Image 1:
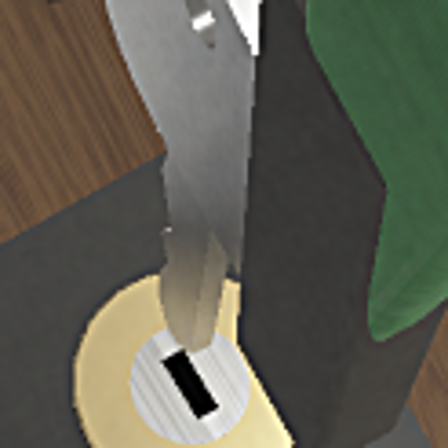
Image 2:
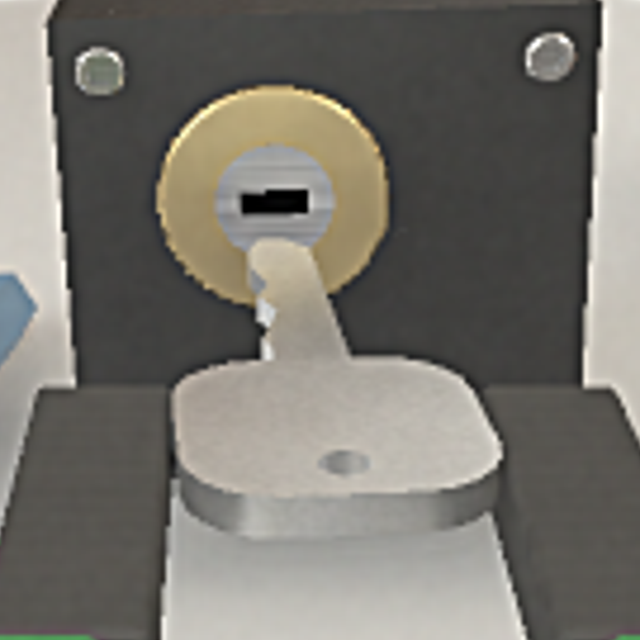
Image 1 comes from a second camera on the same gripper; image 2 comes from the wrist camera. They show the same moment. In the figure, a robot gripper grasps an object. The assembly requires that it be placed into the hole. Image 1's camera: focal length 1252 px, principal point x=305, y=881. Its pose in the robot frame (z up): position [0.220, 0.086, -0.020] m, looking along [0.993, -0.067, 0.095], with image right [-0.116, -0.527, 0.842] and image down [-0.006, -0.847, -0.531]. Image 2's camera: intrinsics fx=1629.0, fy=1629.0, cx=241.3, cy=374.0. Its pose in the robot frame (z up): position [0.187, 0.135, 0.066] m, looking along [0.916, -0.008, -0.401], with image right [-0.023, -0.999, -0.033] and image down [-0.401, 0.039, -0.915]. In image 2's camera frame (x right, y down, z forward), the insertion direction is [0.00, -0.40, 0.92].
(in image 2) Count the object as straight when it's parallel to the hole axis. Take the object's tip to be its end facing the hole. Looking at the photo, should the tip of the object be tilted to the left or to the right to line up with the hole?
To the right.
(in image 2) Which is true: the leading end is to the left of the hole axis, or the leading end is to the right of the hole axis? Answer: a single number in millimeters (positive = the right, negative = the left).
-0.6
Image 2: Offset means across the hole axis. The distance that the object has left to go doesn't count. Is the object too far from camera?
Yes
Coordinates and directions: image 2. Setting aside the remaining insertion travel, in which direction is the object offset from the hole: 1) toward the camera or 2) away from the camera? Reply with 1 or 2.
2
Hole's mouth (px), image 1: x=190, y=384
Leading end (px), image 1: x=181, y=327
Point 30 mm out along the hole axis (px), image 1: x=194, y=240
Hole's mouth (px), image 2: x=274, y=202
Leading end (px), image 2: x=270, y=250
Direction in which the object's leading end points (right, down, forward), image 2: [-0.09, -0.40, 0.91]
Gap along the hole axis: 13.3 mm
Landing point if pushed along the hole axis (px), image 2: x=269, y=209
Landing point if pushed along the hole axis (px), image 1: x=181, y=383
